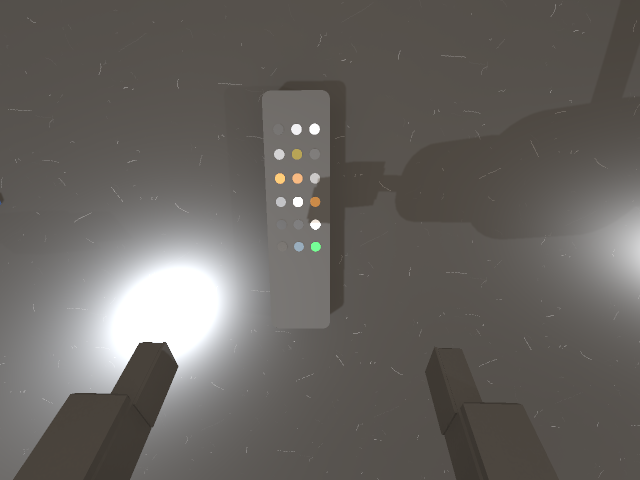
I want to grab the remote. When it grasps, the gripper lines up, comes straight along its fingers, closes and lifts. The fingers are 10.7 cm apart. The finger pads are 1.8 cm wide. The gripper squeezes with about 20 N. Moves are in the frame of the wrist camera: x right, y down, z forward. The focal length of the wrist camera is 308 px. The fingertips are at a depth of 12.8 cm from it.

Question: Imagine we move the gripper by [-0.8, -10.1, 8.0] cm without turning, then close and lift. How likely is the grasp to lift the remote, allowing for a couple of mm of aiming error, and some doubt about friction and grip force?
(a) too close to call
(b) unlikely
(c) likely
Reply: a
